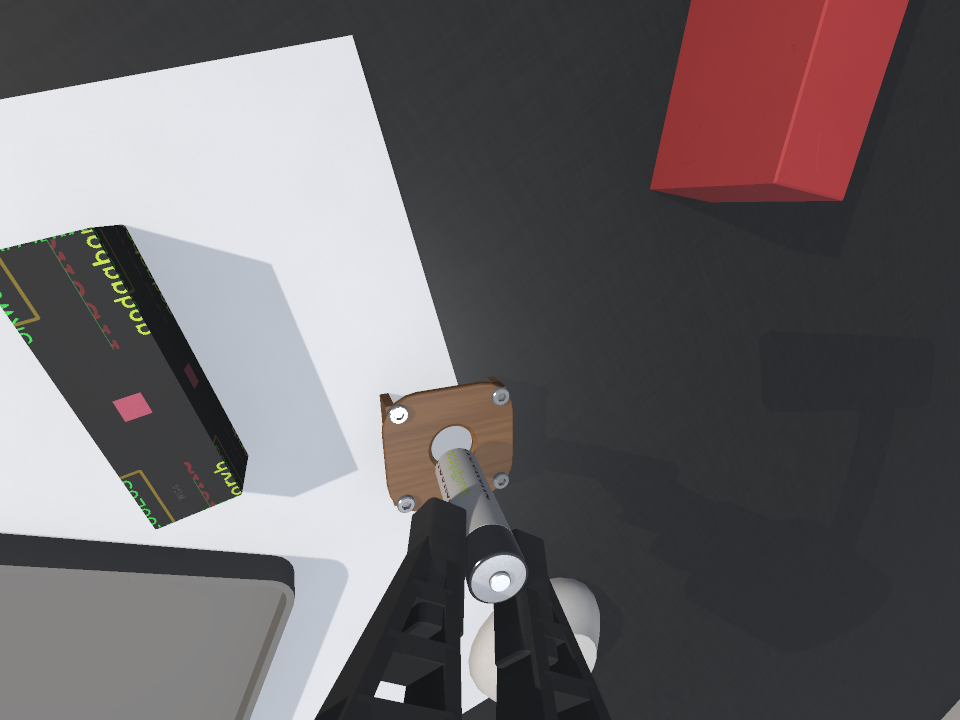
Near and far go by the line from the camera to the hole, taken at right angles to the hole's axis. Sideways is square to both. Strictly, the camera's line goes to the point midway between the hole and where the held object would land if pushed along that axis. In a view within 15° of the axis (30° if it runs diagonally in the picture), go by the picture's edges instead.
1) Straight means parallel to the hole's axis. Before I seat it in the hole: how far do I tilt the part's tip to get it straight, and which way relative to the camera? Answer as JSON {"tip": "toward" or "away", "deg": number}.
{"tip": "toward", "deg": 5.0}
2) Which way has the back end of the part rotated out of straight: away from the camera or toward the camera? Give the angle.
Toward the camera, 5.0°
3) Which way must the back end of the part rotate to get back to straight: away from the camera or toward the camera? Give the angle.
Away from the camera, 5.0°
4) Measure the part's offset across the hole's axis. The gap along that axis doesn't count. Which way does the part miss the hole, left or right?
left
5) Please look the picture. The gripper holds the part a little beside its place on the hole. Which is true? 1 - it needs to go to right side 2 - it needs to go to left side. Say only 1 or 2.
1
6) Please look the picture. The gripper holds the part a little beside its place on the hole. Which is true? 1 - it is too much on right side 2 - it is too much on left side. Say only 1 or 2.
2
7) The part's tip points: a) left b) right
b
